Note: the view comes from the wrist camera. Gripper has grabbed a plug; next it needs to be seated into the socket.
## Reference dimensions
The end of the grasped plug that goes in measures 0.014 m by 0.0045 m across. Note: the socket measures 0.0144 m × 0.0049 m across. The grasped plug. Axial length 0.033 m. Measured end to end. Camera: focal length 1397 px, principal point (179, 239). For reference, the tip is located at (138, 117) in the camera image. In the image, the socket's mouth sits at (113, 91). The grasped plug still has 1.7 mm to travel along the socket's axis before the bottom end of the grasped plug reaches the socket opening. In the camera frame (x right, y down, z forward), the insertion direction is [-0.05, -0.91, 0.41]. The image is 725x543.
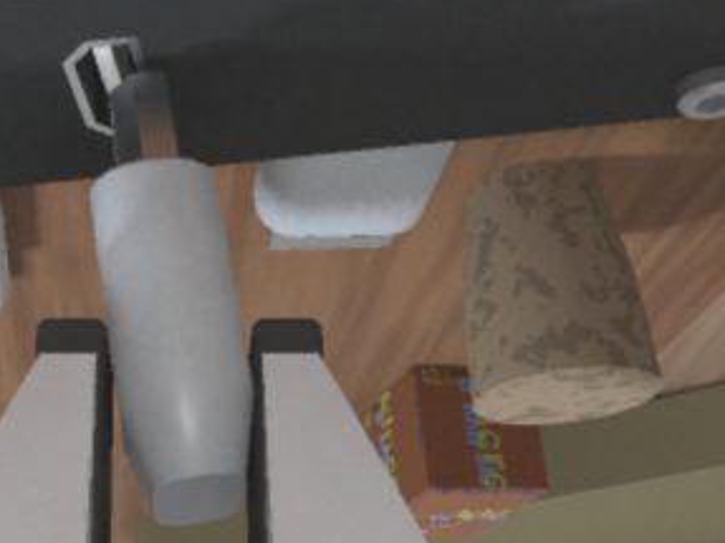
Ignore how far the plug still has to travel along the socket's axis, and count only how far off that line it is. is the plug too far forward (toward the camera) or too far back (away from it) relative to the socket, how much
too far back, 1.6 mm
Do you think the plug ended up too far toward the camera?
No
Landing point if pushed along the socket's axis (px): (137, 100)
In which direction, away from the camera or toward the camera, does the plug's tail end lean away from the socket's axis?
Toward
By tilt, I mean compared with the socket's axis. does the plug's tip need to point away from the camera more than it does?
no
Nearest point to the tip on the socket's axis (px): (114, 108)
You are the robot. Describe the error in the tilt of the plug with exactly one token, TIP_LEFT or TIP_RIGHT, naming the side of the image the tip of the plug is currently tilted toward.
TIP_LEFT
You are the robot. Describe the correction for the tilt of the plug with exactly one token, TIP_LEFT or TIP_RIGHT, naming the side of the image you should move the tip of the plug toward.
TIP_RIGHT
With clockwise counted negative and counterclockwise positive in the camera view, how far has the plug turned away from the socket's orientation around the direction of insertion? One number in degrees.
-7°
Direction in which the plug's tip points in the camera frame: [-0.15, -0.89, 0.44]
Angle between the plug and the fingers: 9°
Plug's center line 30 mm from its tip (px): (192, 459)
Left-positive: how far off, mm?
-2.0 mm
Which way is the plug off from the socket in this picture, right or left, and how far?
Right, 2.0 mm
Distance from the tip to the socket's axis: 2.5 mm
